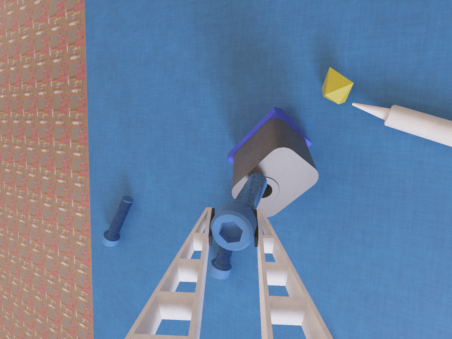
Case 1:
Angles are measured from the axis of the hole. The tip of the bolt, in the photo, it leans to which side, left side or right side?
right
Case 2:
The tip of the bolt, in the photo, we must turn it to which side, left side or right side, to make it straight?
left
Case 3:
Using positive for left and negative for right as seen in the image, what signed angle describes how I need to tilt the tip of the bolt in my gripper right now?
11°
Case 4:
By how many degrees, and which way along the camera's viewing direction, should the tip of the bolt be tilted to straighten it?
18° toward the camera
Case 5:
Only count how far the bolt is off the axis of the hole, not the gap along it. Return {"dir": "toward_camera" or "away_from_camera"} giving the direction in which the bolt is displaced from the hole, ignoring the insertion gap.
{"dir": "toward_camera"}
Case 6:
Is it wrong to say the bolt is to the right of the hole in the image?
Yes
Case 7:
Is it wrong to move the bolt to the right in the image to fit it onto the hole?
No
